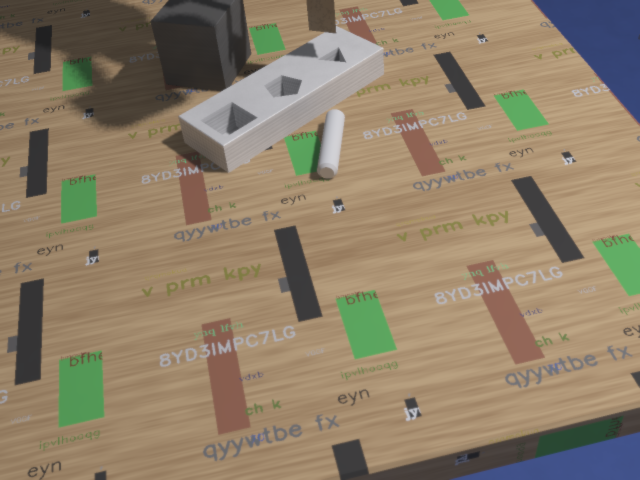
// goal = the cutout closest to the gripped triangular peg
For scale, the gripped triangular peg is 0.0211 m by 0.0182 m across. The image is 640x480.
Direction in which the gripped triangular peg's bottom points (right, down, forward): [0.07, 0.70, 0.71]
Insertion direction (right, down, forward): [0.07, 0.70, 0.71]

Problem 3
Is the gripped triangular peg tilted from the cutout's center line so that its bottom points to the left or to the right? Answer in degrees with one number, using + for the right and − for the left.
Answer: 0
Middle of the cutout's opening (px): [334, 56]
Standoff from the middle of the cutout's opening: 21.6 mm

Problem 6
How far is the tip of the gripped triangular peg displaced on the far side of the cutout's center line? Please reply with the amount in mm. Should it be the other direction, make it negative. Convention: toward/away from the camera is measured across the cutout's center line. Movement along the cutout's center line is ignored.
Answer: 4.7
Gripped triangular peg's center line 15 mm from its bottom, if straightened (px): [323, 9]
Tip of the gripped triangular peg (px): [325, 27]
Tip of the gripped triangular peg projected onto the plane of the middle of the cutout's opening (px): [327, 53]
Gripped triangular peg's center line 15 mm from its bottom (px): [323, 9]
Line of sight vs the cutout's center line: 58°
